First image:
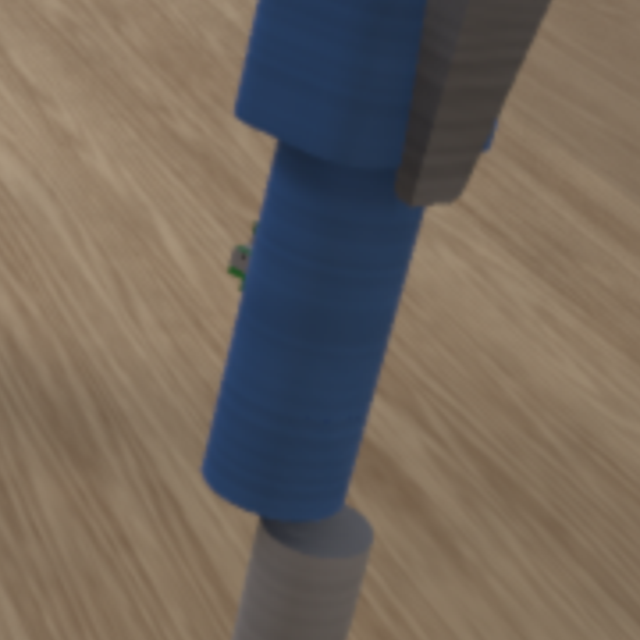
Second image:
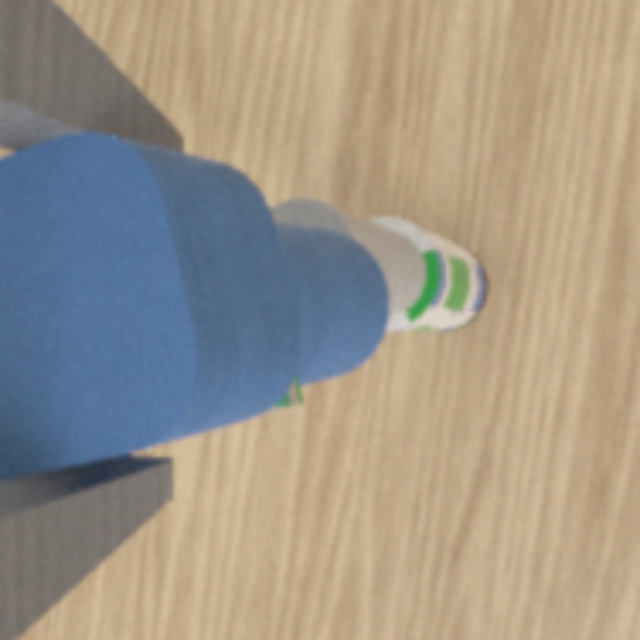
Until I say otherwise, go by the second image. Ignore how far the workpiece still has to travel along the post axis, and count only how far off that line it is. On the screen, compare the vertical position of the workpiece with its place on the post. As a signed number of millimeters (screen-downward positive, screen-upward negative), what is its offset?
+7 mm

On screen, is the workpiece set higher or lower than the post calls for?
lower

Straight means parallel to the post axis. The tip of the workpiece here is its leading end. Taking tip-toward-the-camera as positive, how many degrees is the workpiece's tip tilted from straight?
3 degrees

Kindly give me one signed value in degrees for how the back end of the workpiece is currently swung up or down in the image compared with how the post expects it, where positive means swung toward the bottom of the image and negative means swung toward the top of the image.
+3°

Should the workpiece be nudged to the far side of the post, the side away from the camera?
Yes

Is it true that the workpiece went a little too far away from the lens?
No
